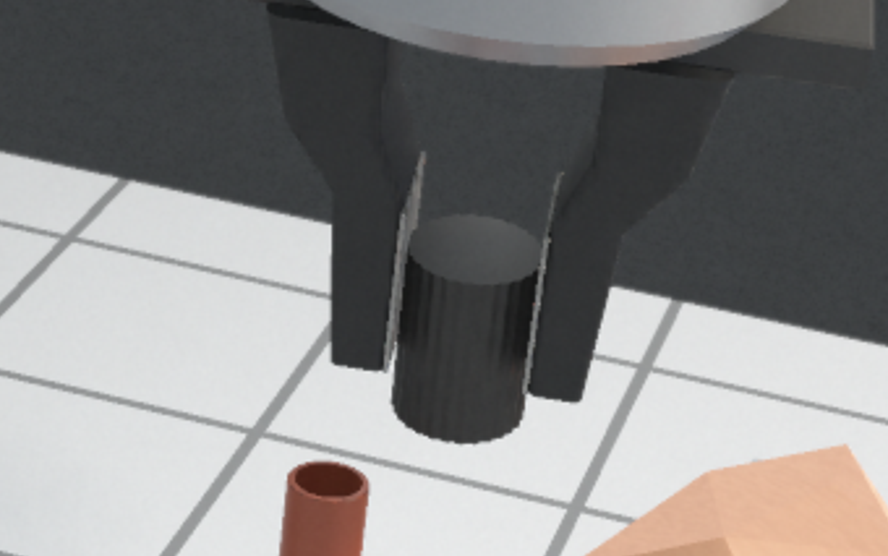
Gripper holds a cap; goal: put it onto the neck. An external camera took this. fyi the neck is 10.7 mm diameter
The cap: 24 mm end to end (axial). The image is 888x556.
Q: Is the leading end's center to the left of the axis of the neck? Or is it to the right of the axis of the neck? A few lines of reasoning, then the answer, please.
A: Leading end at (457, 406), neck at (328, 480)
Gap along the axis ≈ 9.3 mm
Pushed straight on, it lands at (449, 469)
Its miss has a component of 118.2 px to the right
Scale that way ≈ 7.76 px/mm
Offset = 118.2 / 7.76 = 15.2 mm
Final answer: right

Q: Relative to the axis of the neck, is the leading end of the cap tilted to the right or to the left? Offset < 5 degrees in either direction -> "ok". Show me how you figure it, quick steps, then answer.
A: Leading end at (457, 406)
20 mm back along its center line: (472, 273)
If it were straight, that would be at (476, 267)
The difference has a component of 2.9 px to the left
At about 8.0 px/mm, that's 2.9 / 8.0 = 0.4 mm
Its back end leans asin(0.4 / 20) = 1° that way, so its leading end points to the right
Final answer: ok

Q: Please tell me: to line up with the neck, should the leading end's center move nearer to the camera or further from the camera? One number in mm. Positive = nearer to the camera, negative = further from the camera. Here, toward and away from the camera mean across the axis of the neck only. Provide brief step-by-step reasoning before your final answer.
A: Leading end at (457, 406), neck at (328, 480)
Gap along the axis ≈ 9.3 mm
Pushed straight on, it lands at (449, 469)
Its miss has a component of 25.4 px further from the camera
Scale that way ≈ 3.79 px/mm
Offset = 25.4 / 3.79 = 6.7 mm
Final answer: +6.7

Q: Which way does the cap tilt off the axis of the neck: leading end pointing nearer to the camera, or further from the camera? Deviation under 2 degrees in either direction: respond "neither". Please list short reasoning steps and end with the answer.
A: If it were straight, the cap would be seen about 62° from end-on
It's seen about 57° from end-on
Its back end leans 62 - 57 = 5° nearer to the camera, so its leading end points further from the camera
Final answer: further

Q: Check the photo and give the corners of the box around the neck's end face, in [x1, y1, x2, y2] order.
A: [287, 459, 369, 501]

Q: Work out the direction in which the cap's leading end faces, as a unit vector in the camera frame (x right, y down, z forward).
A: [-0.08, 0.83, 0.56]
